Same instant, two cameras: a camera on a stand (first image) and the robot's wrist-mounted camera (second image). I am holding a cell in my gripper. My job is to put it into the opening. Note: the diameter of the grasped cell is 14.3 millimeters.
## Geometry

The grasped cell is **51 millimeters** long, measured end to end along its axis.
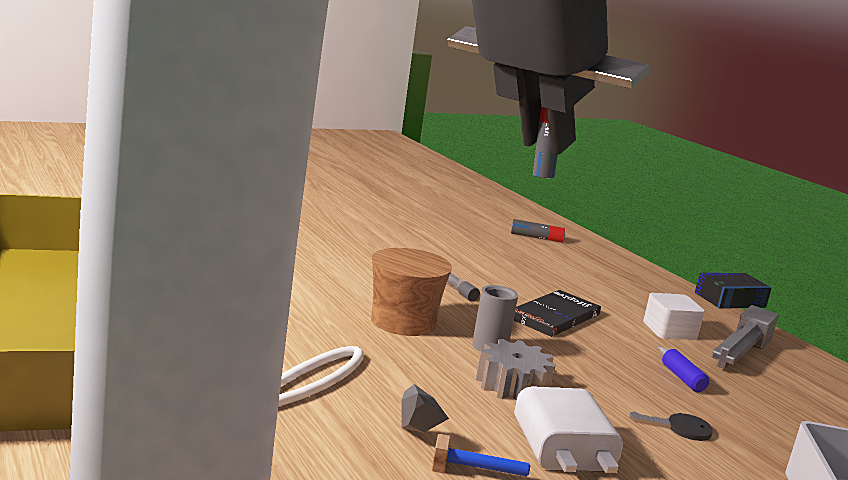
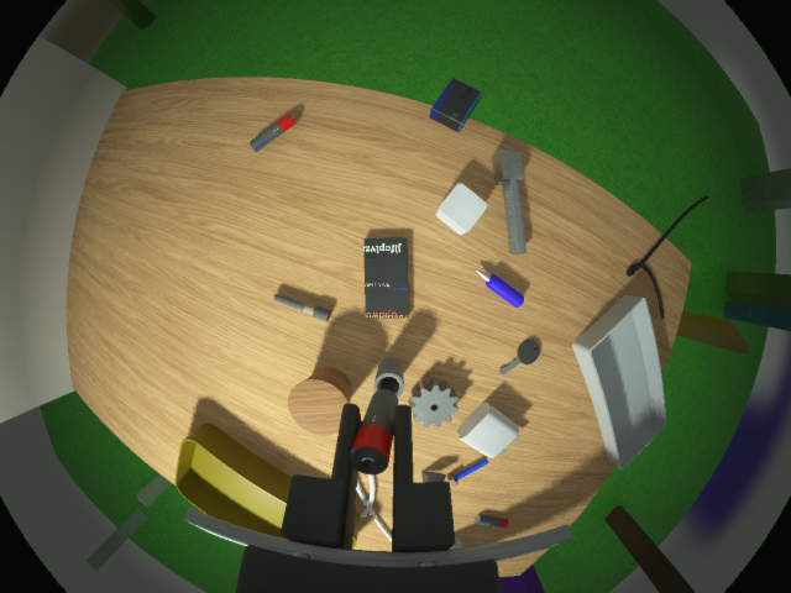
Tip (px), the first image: (543, 176)
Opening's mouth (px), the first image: (500, 292)
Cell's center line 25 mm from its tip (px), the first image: (548, 138)
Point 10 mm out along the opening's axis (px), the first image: (502, 278)
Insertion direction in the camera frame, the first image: [-0.14, 0.94, 0.31]
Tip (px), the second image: (384, 401)
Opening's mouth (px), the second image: (388, 386)
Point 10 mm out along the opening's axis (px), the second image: (388, 391)
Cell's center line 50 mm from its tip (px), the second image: (368, 461)
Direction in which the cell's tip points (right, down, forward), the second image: [0.08, -0.09, 0.99]
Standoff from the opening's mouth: 76.9 mm
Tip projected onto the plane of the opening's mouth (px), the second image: (389, 357)
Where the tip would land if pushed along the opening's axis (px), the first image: (522, 285)
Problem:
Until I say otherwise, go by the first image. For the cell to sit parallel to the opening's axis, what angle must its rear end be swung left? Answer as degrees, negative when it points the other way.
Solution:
-3
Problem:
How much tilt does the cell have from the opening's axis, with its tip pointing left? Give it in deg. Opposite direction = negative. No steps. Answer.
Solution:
-3
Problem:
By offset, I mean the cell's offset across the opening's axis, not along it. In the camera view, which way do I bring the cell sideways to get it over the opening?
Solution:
To the left
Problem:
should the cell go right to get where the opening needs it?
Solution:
no
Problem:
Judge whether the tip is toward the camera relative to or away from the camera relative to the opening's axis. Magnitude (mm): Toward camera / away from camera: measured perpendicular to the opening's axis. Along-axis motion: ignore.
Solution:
Away, 21.4 mm
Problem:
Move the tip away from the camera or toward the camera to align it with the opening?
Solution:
Toward
